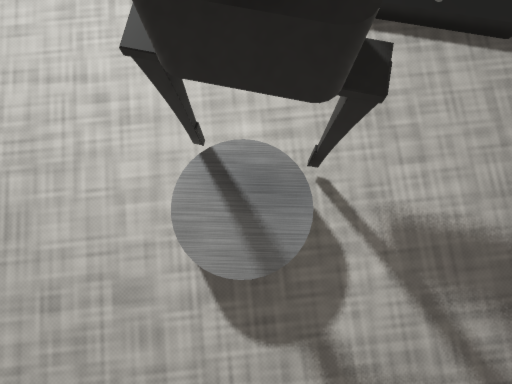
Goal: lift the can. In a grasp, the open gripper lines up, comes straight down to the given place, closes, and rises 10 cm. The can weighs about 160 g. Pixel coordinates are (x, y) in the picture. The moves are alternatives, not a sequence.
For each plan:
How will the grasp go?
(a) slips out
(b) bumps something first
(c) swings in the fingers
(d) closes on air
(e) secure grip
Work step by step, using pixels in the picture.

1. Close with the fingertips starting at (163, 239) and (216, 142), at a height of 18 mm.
Way in: clear.
The fingers overlap it by 17 mm from their tips.
They meet a corner or a slope.
That's too steep for friction to hold.
Answer: a

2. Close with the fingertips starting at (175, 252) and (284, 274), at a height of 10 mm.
Way in: clear.
The fingers overlap it by 25 mm from their tips.
They meet a corner or a slope.
That's too steep for friction to hold.
Answer: a
